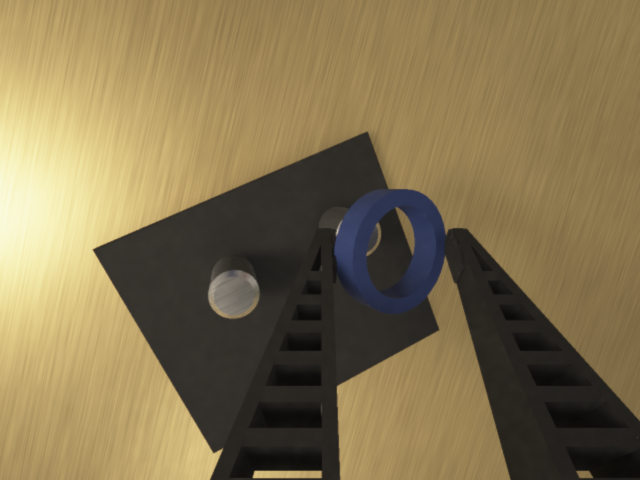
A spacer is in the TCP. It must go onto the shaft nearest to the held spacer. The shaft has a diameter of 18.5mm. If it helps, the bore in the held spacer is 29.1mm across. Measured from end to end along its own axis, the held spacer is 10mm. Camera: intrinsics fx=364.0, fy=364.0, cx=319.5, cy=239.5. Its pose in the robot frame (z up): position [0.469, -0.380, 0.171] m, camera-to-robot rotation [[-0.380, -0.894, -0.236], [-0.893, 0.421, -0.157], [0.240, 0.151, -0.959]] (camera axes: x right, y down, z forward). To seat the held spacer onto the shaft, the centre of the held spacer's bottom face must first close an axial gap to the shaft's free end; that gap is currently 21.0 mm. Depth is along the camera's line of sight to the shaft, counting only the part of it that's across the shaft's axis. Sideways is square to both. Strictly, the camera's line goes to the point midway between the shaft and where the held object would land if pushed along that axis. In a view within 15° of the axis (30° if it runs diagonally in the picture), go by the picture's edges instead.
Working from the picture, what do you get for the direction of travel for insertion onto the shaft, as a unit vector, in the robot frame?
[0.00, 0.00, -1.00]
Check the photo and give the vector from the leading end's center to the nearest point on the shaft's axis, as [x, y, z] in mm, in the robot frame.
[1.1, -0.4, 0.0]
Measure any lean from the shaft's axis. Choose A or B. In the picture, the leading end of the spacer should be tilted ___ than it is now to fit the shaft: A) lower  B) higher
B
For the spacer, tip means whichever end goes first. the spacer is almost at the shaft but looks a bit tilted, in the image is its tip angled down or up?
its tip is angled down.
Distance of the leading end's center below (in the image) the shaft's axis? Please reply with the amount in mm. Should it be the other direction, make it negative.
1
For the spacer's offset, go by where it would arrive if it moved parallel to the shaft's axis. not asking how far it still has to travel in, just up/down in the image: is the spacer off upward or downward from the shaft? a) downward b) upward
a
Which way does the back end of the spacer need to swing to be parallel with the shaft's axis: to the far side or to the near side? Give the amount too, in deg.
near side, 16.0°
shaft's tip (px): [360, 235]
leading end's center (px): [382, 248]
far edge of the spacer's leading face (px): [420, 265]
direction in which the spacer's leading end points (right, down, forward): [-0.52, -0.13, 0.84]
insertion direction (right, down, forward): [-0.24, -0.15, 0.96]
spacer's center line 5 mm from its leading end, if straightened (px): [389, 250]
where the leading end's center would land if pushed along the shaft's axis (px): [360, 238]
